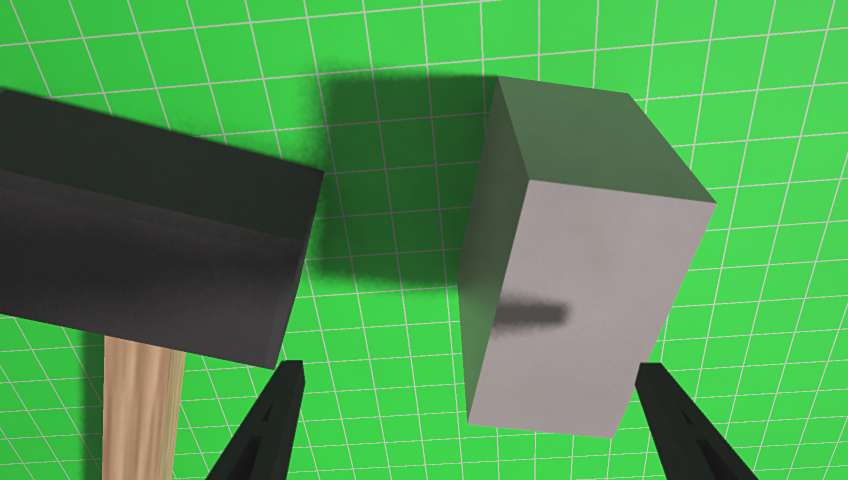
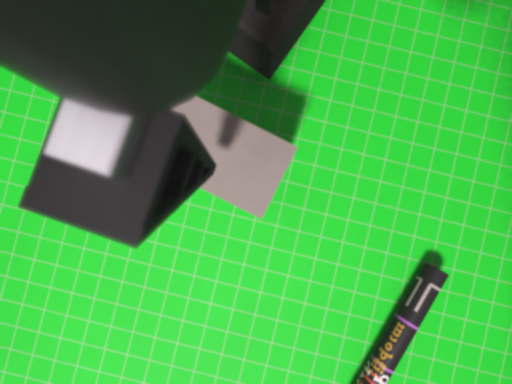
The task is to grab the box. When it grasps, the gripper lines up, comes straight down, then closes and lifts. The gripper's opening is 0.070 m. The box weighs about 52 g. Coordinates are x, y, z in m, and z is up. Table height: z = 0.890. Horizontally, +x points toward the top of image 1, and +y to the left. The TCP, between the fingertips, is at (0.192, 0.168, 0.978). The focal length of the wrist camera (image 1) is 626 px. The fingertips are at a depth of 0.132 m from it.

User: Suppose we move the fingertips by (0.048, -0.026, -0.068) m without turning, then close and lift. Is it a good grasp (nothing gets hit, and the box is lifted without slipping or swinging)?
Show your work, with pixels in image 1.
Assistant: Open fingertips: (427, 50) and (696, 52)
Their height above the table: 0.020 m
Way in: clear.
Between the pads: nothing. They close 0.010 m to the side of it.
Answer: No
